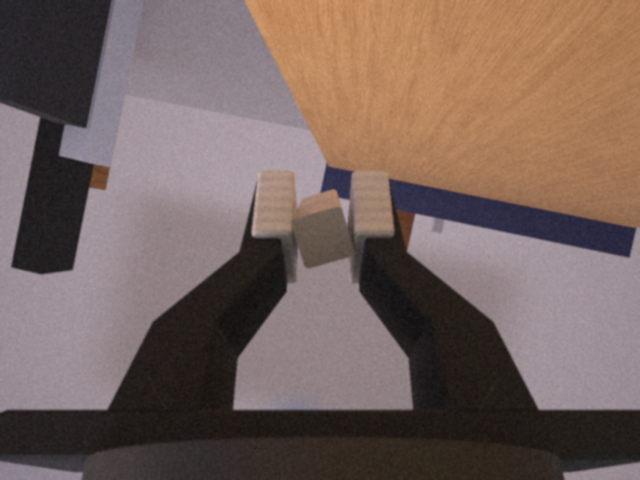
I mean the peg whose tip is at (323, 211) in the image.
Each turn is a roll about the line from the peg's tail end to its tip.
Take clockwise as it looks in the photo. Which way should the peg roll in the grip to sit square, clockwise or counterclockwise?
clockwise
